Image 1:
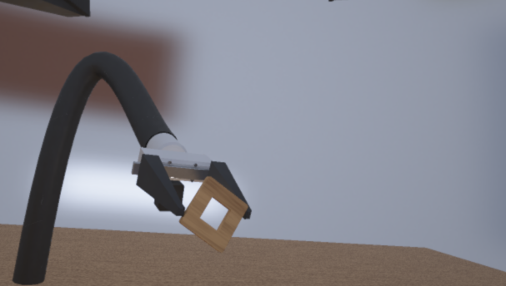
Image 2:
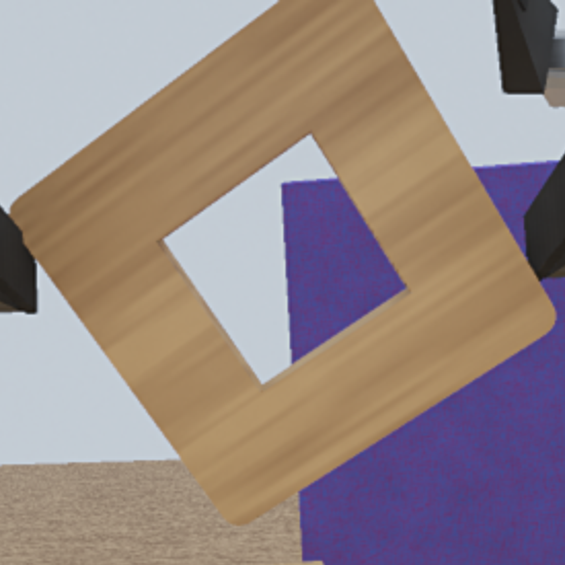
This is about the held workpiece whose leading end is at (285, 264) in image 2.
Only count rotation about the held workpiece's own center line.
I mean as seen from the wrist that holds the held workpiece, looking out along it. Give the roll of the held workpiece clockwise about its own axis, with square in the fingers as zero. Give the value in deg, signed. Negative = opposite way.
-30

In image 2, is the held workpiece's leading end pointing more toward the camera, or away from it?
away

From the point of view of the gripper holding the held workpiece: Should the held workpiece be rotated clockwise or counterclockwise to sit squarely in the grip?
clockwise

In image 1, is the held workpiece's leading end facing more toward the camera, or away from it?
toward
